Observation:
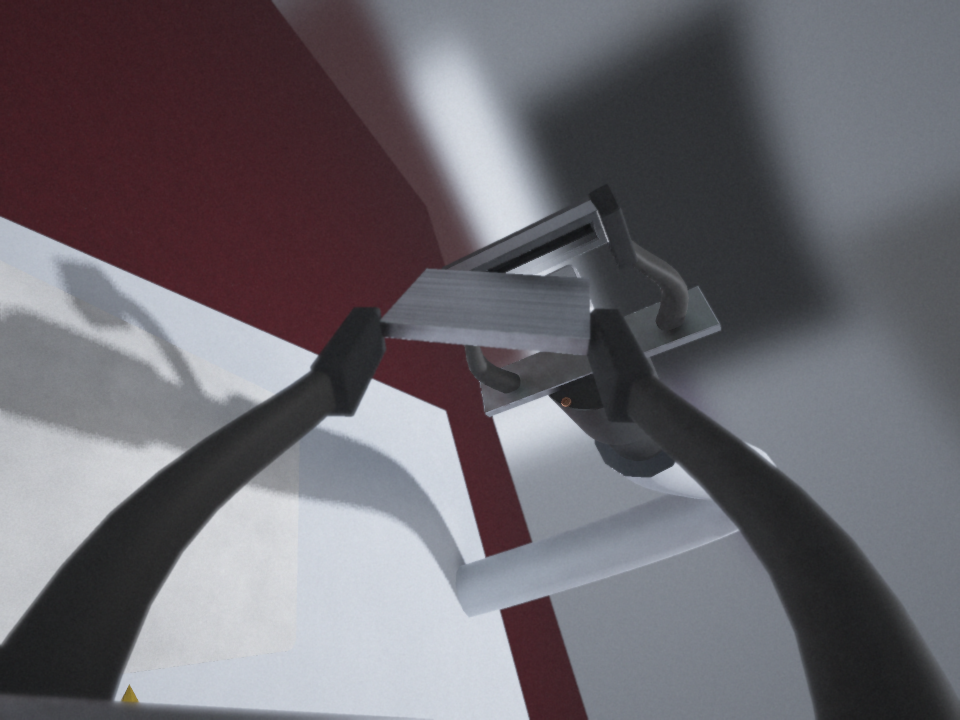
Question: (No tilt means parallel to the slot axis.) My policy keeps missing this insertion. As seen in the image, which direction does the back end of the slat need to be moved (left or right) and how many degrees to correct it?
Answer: Right, 7 degrees
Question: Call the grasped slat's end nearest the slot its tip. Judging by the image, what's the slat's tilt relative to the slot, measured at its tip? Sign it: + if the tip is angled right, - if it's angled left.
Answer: 7°
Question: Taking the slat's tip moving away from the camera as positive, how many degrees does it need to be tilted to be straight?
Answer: 2°
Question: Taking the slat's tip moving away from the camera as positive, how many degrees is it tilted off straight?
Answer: -2°
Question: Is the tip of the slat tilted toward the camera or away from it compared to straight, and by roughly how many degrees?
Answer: Toward the camera, 2°
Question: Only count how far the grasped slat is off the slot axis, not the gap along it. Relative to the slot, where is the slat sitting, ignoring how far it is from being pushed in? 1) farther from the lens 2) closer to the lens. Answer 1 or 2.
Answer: 1
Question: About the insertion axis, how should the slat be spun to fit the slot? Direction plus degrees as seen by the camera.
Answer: CCW 26°
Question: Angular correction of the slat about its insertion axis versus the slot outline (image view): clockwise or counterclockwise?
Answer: counterclockwise
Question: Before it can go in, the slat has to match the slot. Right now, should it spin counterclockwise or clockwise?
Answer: counterclockwise
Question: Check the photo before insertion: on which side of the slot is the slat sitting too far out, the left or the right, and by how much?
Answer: The left, 3.0 mm
